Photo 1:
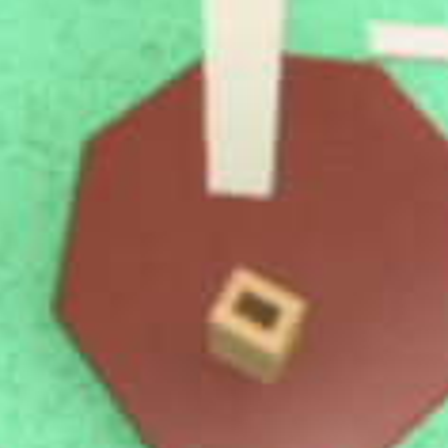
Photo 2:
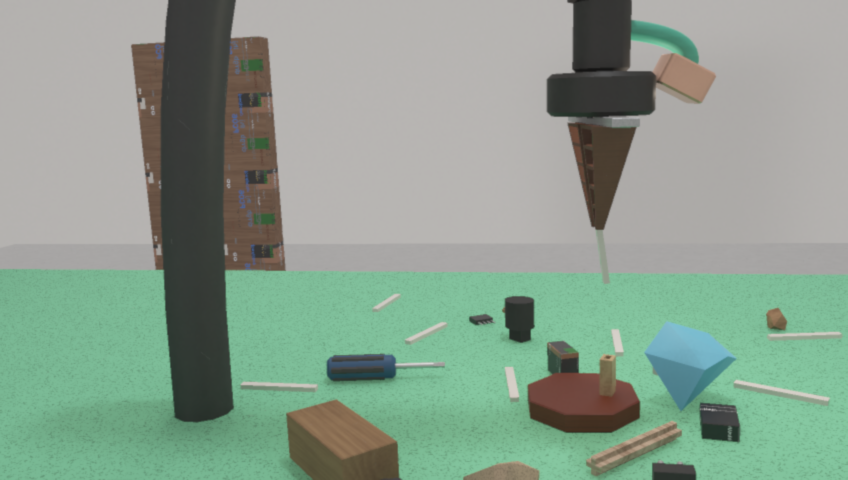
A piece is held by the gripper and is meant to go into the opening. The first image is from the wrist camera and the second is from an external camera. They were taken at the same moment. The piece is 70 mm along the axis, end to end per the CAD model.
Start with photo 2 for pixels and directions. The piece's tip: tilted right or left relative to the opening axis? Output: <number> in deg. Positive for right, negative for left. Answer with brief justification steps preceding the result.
Tip at (606, 282)
30 mm back along its center line: (600, 243)
If it were straight, that would be at (606, 243)
The difference has a component of 5.6 px left
At about 1.38 px/mm, that's 5.6 / 1.38 = 4.1 mm
Its rear end leans asin(4.1 / 30) = 8° that way, so its tip points right
Answer: 8

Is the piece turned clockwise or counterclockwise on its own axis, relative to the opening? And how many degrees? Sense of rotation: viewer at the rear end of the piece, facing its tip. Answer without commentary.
Counterclockwise, 24°

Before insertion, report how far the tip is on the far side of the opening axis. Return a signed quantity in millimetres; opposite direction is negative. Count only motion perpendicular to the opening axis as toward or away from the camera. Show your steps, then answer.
Photo 2: tip at (606, 282), opening at (607, 357)
Photo 1: tip at (241, 177), opening at (257, 310)
Let g be the gap along the axis, d the offset away from photo 2's camera, and s the offset to the right in photo 2
s ≈ -1.3 mm
In photo 2 it looks 55.5 mm out along the axis: 0.94 g + 0.34 d = 55.5
In photo 1 it looks -3.3 mm across the axis (right is positive): 0.98 d - 0.18 s = -3.3
Solving: g = 60.3 mm, d = -3.6 mm
Answer: -3.6

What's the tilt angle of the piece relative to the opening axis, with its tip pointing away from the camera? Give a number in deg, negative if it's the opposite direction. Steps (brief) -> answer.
If it were straight, the piece would be seen about 76° from end-on
It's seen about 74° from end-on
Its rear end leans 76 - 74 = 2° toward the camera, so its tip points away from the camera
Answer: 2

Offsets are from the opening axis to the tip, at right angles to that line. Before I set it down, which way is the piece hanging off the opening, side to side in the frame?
Left

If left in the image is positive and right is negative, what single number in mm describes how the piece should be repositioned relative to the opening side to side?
-1.3 mm
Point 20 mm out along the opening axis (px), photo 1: (259, 279)
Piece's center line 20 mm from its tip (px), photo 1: (242, 90)
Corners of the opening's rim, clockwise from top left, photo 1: (244, 287), (283, 309), (270, 333), (230, 311)
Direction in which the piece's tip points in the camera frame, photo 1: [-0.02, 0.59, 0.81]
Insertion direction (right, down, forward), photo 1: [-0.02, 0.47, 0.88]
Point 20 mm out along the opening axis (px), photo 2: (607, 332)
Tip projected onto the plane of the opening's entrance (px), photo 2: (605, 358)
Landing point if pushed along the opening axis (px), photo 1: (238, 296)
